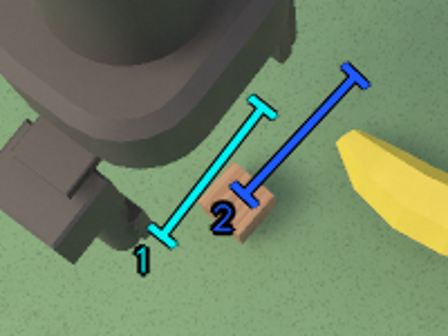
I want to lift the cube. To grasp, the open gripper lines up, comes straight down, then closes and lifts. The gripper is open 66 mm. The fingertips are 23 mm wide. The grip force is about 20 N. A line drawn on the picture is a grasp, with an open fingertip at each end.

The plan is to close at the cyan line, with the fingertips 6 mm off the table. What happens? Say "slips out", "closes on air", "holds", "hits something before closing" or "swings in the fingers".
holds
